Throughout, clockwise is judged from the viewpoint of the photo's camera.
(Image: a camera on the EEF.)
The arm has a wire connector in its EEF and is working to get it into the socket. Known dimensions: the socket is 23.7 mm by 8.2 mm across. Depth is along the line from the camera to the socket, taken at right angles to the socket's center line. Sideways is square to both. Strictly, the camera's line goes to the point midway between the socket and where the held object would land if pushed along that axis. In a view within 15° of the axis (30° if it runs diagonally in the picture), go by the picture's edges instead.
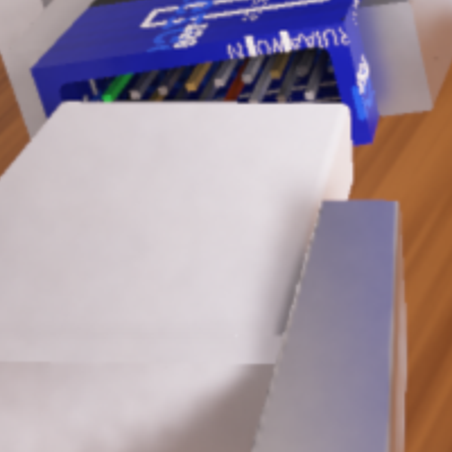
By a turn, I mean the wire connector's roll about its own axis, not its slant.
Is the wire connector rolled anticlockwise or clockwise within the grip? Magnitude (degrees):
0 deg
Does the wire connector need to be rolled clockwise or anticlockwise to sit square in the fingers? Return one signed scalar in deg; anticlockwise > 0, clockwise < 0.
0
